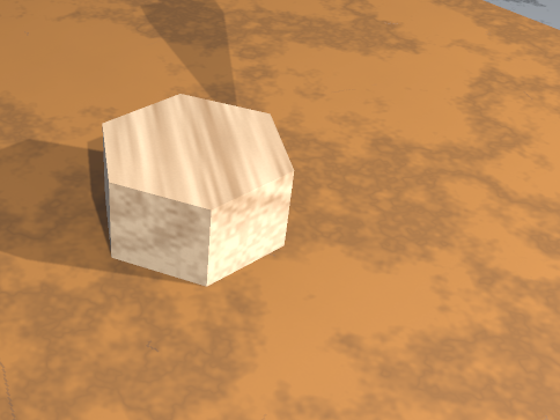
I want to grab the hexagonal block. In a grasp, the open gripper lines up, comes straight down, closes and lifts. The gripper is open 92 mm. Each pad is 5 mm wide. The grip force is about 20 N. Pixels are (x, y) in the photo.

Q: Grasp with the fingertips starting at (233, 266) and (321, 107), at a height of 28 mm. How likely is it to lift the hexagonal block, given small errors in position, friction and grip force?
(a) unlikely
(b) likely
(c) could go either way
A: a
